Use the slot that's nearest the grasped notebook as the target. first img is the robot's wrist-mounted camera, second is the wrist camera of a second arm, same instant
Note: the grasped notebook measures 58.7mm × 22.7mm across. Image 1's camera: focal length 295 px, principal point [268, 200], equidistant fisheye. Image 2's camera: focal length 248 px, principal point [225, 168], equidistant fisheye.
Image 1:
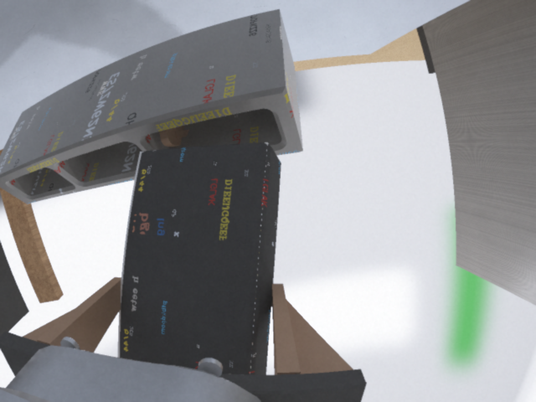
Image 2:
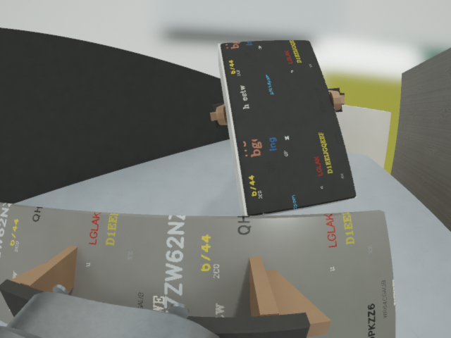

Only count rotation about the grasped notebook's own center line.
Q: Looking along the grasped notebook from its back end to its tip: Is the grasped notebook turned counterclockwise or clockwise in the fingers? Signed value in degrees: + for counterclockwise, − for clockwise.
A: 15.2
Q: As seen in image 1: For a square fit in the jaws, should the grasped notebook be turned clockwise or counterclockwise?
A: clockwise
